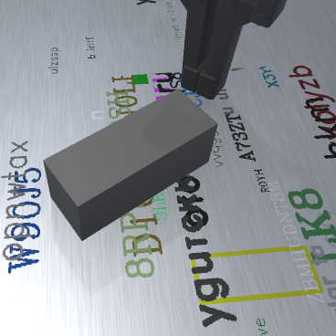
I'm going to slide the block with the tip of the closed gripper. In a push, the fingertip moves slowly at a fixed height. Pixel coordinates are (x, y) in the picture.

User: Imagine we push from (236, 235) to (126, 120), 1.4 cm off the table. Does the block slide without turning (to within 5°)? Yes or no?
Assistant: No
